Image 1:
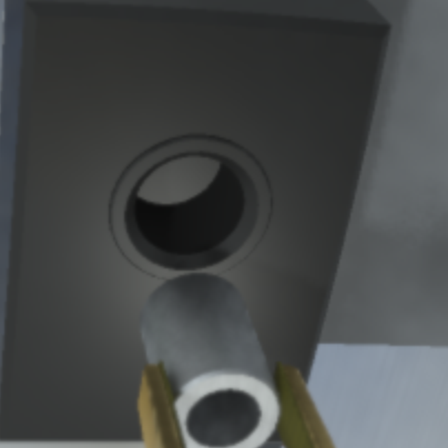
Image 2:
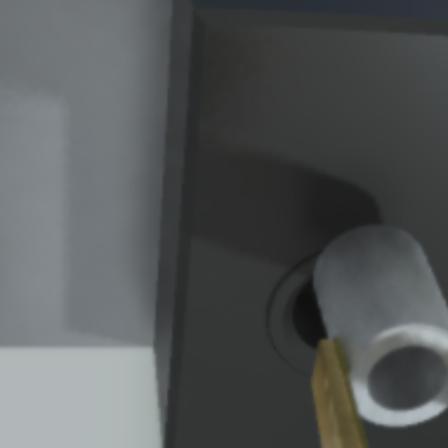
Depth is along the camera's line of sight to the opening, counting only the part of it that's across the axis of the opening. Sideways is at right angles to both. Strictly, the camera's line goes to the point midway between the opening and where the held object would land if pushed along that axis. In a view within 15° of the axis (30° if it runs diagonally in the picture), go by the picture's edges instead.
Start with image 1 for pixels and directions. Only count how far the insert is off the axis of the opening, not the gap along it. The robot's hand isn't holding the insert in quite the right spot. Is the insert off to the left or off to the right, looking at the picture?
It's off to the left.

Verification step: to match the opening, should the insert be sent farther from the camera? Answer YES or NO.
NO

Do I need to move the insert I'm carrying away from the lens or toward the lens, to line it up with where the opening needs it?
I need to move it toward the lens.
